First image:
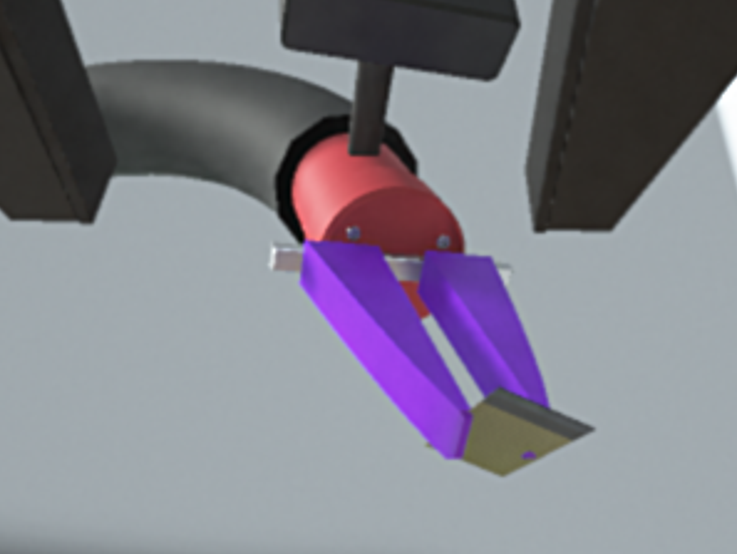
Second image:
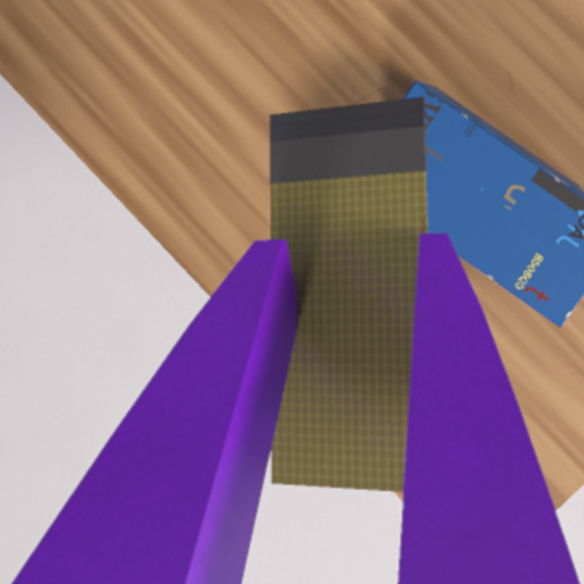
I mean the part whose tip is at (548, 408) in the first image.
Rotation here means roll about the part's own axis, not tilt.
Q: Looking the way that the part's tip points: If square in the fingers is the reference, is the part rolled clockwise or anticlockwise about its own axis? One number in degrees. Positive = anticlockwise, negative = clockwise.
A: 22

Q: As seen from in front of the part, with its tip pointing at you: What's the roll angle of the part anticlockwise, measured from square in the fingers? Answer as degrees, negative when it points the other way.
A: -22

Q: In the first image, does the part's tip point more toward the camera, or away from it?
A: toward

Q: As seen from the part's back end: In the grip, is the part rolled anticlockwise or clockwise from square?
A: anticlockwise
